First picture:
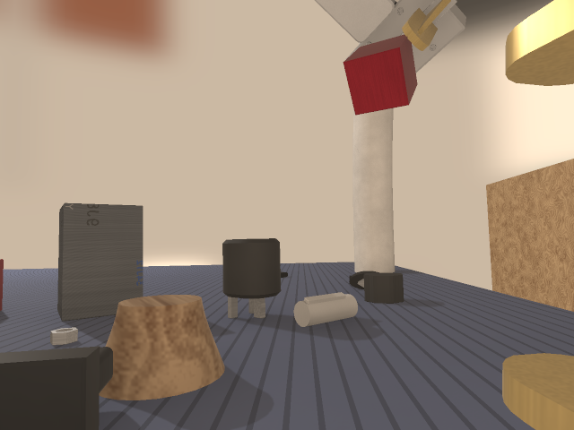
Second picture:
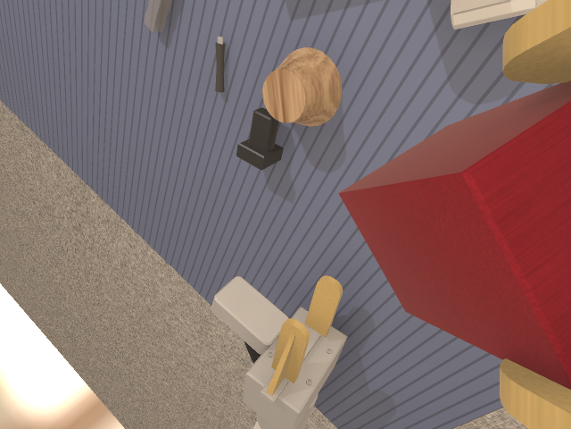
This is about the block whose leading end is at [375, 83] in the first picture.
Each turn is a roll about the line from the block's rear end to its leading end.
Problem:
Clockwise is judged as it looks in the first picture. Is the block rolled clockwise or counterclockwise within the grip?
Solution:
Clockwise

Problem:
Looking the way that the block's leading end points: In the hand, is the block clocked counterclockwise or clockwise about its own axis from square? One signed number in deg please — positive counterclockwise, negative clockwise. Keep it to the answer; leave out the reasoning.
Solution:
32
